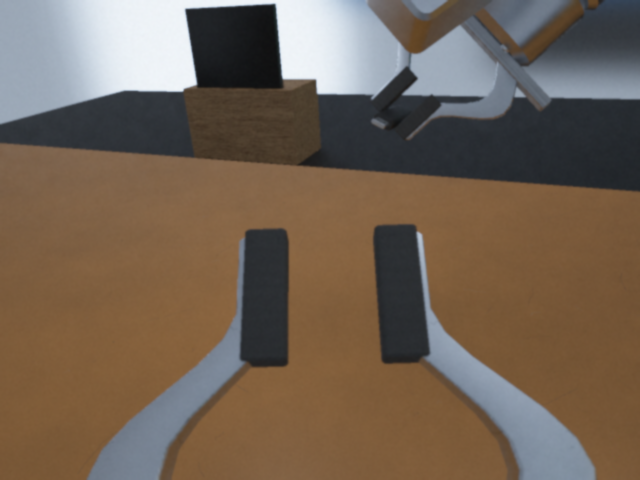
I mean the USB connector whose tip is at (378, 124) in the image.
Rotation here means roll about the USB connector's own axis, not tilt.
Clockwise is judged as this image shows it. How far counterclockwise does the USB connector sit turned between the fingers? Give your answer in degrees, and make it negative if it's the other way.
20
